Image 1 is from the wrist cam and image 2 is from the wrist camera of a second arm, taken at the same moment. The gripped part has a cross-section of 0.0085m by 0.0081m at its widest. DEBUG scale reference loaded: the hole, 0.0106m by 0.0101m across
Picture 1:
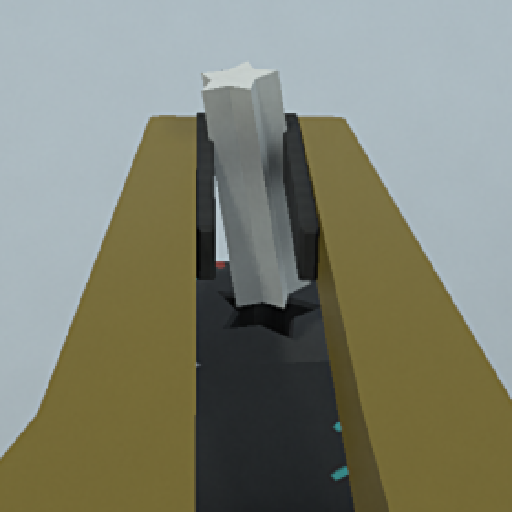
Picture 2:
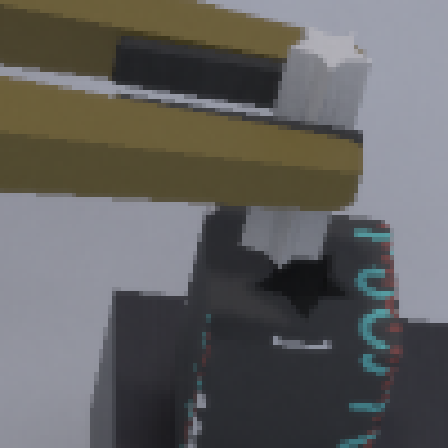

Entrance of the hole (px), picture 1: (266, 307)
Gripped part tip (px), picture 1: (269, 289)
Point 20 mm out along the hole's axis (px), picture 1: (269, 142)
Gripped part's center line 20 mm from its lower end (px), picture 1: (242, 117)
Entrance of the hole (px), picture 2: (302, 277)
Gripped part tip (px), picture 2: (279, 244)
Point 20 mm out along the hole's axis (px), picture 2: (337, 138)
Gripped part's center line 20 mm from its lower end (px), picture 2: (320, 85)
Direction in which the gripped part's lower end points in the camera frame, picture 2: [-0.21, 0.81, 0.55]
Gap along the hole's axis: 4.3 mm
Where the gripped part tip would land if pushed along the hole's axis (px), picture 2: (272, 273)
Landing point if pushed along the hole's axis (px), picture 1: (268, 324)
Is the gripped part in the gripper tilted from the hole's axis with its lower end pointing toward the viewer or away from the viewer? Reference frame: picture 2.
Toward
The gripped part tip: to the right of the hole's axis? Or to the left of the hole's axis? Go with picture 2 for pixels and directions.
Left
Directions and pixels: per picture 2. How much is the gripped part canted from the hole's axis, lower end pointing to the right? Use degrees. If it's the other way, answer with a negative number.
-1
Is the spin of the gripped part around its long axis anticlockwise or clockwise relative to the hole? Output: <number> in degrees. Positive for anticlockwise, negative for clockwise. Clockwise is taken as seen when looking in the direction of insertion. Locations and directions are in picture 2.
-4
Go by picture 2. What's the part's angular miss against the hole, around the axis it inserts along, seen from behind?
4 degrees clockwise
